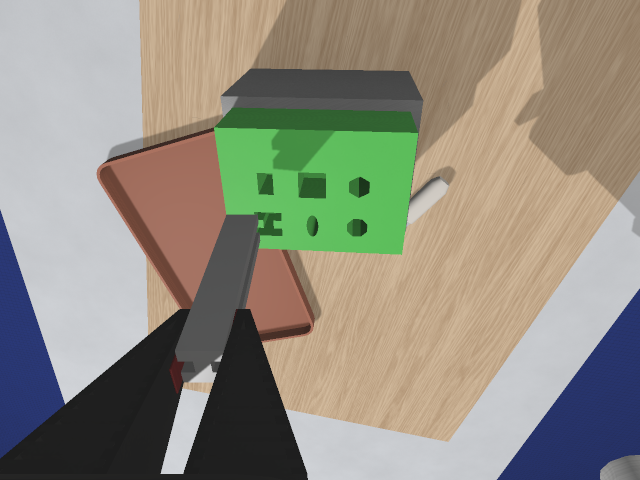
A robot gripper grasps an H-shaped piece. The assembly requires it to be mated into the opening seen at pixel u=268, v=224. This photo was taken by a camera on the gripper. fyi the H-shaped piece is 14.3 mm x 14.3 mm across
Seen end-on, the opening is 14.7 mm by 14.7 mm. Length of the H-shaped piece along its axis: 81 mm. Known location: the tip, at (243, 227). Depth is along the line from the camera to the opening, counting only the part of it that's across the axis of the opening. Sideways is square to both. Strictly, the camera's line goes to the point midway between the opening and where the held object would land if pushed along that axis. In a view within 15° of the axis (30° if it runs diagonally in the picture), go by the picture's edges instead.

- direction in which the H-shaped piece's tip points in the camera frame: [0.00, -0.55, 0.84]
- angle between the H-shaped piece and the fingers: 0.0 degrees
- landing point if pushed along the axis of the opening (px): (256, 199)
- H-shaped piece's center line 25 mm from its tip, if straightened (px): (229, 259)

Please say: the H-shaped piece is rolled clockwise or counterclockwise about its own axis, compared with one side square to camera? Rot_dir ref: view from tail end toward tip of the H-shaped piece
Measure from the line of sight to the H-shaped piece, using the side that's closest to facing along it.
counterclockwise

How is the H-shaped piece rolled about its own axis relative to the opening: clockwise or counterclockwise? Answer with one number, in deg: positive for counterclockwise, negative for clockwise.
0.0

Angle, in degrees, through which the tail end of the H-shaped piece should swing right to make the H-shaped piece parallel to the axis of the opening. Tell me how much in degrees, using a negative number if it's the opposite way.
-4.2

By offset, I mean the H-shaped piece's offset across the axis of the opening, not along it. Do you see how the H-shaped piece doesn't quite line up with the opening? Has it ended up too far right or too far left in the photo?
It's ended up too far left.

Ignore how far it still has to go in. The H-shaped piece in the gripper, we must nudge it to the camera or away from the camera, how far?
Away from the camera, 12 mm.

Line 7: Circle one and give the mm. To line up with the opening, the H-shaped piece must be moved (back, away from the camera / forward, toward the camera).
Back, away from the camera, 12 mm
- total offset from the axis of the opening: 16 mm
